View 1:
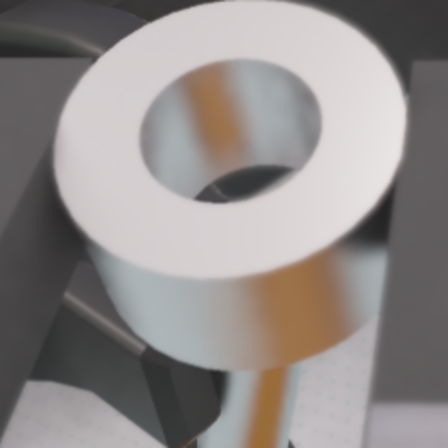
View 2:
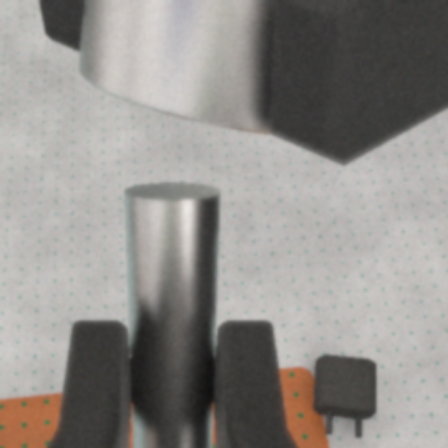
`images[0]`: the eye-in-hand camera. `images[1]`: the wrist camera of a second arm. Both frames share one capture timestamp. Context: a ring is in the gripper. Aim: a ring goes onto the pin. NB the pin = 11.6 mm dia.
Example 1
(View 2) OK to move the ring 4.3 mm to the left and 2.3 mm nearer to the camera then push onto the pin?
Not yet. Tilt the ring's tail end 11 degrees to the left and 7 degrees further from the camera, pivoting on its leading end. Then make that move, and guide it straight on.
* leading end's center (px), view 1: [259, 231]
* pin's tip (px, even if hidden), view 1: [269, 252]
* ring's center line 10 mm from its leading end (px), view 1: [243, 172]
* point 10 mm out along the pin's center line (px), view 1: [277, 196]
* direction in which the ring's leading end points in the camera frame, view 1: [0.01, 0.59, 0.81]
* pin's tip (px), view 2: [172, 190]
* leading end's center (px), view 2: [210, 96]
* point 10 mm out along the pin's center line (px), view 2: [172, 99]
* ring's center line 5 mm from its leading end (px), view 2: [220, 48]
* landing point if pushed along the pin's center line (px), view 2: [207, 187]
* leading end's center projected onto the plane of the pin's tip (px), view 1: [252, 288]
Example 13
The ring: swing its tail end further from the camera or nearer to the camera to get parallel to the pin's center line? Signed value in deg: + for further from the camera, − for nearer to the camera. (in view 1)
3
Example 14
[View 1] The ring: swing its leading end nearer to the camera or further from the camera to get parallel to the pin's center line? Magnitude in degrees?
3 degrees nearer
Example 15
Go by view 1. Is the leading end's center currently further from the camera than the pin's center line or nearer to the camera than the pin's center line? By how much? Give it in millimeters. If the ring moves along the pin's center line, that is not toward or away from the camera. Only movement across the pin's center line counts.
4.7 mm nearer
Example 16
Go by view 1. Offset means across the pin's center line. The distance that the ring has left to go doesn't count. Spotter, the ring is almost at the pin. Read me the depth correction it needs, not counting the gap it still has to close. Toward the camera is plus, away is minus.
-4.7 mm
